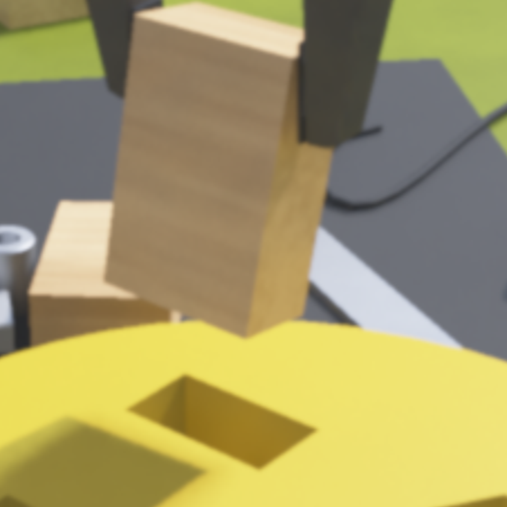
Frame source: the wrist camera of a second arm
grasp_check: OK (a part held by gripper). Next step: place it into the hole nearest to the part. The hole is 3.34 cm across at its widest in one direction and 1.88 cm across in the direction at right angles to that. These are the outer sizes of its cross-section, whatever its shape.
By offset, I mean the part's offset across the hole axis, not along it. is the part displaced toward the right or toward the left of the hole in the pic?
toward the left
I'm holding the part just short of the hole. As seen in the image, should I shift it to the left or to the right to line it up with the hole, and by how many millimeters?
To the right, 4.0 mm
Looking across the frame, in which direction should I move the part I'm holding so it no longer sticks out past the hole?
To the right.
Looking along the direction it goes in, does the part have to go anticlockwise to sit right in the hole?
No
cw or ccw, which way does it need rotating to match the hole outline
cw
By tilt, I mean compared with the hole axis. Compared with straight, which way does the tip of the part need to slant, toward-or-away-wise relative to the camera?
Away from the camera
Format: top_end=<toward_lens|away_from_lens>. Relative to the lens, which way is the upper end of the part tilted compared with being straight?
top_end=away_from_lens
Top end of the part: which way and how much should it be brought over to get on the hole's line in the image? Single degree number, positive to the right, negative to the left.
-7°
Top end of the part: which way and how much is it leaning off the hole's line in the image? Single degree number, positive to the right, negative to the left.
7°
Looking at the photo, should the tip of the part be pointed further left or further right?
It should be pointed further right.
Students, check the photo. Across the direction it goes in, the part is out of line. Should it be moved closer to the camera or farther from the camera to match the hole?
Closer
